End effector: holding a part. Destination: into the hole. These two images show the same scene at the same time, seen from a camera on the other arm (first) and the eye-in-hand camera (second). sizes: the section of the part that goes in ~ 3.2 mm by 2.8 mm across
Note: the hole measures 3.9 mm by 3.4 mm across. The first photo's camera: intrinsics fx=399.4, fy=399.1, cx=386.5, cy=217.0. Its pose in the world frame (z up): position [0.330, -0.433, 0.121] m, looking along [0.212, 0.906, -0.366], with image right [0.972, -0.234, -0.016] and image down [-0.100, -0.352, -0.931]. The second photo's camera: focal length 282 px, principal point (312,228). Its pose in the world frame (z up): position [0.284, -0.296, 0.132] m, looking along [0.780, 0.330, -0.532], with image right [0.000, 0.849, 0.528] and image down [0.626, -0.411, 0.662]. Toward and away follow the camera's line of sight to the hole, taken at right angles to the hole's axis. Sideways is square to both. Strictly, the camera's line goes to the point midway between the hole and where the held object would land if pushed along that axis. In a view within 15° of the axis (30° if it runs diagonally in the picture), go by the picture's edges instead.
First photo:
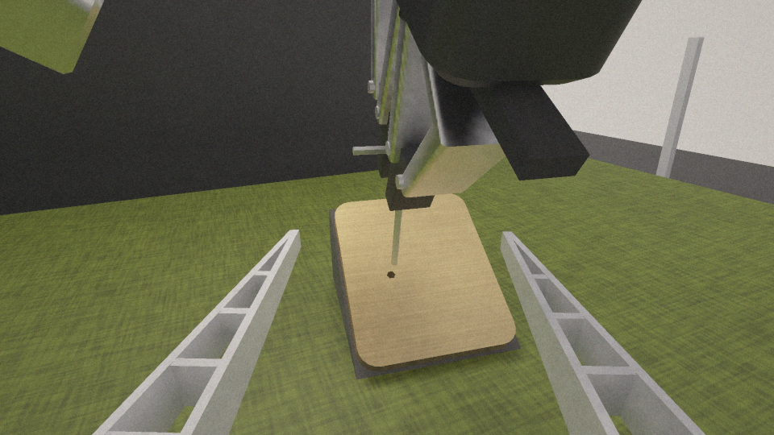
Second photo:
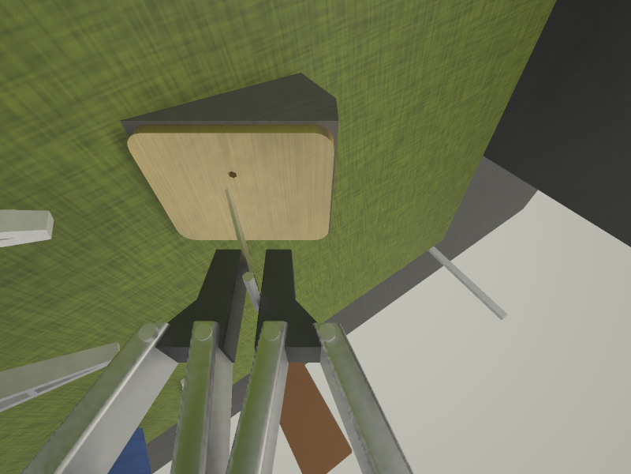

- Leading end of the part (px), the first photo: (394,263)
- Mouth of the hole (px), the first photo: (391,274)
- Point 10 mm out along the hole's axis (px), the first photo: (393,263)
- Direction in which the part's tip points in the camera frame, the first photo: [-0.06, 0.84, 0.53]
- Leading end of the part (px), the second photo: (228,190)
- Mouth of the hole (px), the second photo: (232,174)
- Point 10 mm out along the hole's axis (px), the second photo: (228,190)
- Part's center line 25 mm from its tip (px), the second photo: (239,234)
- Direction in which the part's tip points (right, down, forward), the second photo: [-0.35, -0.75, 0.57]
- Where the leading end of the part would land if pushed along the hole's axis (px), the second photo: (232,175)
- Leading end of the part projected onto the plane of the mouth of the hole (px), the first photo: (391,274)
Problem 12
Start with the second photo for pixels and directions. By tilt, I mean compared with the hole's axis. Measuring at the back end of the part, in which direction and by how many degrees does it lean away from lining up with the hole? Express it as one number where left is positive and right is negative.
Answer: -19.2°
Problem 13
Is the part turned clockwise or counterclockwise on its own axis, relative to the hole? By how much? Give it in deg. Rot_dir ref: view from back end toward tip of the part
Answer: Hard to tell from this view: somewhere between 24.0° clockwise and 10.0° counterclockwise. A closer look or another angle would help.
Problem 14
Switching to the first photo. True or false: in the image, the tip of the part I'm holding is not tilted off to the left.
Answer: True
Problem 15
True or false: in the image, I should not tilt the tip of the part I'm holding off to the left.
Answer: False
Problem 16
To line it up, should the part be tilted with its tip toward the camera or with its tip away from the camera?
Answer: Tilt it 19.2° with its tip away from the camera.
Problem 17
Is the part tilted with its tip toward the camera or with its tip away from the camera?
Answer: It's tilted 19.2° with its tip toward the camera.
